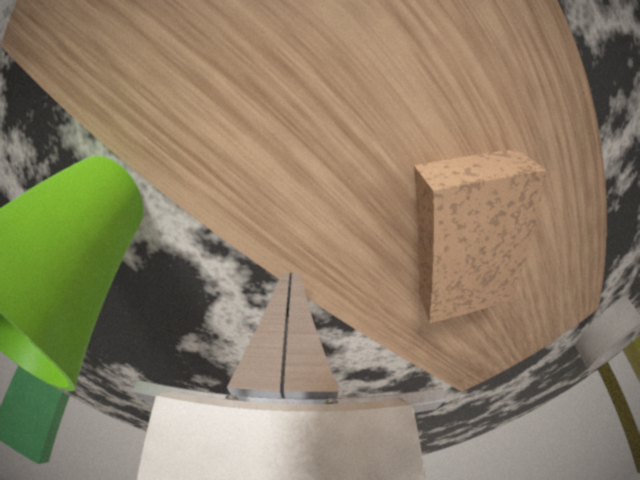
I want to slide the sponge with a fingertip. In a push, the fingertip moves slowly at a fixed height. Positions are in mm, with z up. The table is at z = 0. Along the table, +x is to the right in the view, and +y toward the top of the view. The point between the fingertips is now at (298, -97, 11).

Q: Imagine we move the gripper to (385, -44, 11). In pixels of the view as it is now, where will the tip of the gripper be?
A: (466, 194)

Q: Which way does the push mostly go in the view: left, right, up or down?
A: right

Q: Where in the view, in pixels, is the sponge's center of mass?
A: (475, 243)

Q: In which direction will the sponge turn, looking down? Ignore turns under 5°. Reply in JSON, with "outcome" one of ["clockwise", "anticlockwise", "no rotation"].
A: {"outcome": "clockwise"}

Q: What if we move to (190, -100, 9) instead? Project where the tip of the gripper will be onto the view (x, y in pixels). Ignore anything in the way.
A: (128, 277)

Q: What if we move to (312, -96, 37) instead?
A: (317, 314)
